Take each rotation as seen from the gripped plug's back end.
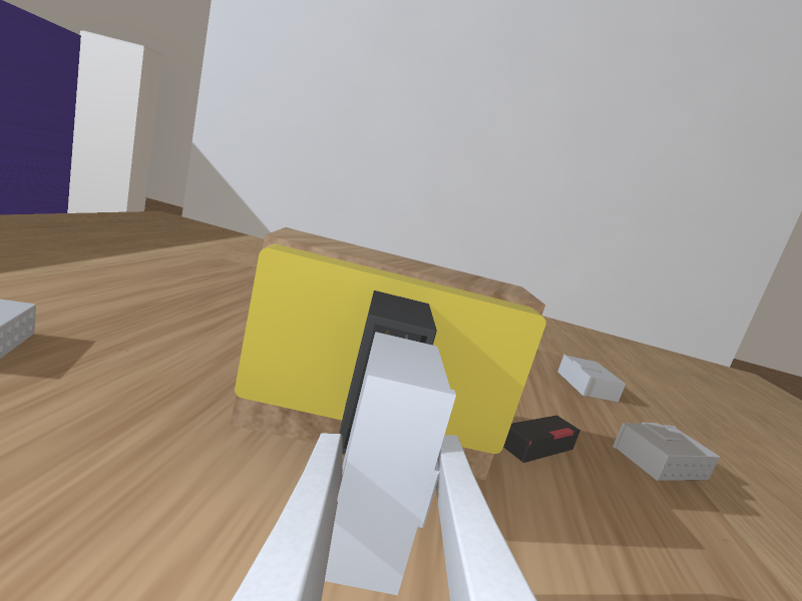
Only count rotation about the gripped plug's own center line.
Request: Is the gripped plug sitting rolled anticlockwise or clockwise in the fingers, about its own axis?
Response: Clockwise

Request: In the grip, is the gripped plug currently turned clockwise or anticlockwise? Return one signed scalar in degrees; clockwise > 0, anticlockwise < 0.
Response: 13
